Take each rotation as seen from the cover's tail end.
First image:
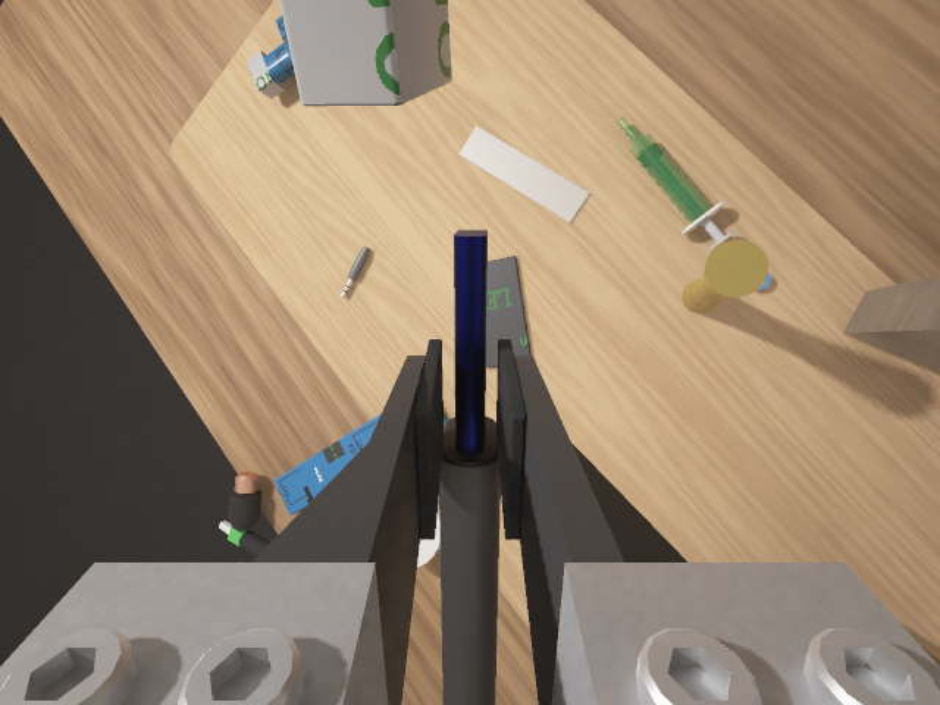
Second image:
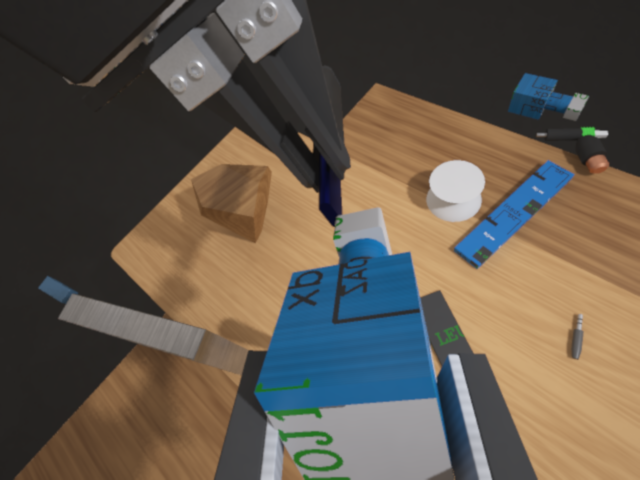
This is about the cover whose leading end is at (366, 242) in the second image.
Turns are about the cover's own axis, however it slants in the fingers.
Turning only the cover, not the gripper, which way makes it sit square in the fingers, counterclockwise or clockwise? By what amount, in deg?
16.8° clockwise
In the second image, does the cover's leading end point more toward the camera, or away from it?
Away
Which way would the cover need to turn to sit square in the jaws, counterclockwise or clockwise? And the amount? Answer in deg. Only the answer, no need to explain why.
16.8° clockwise
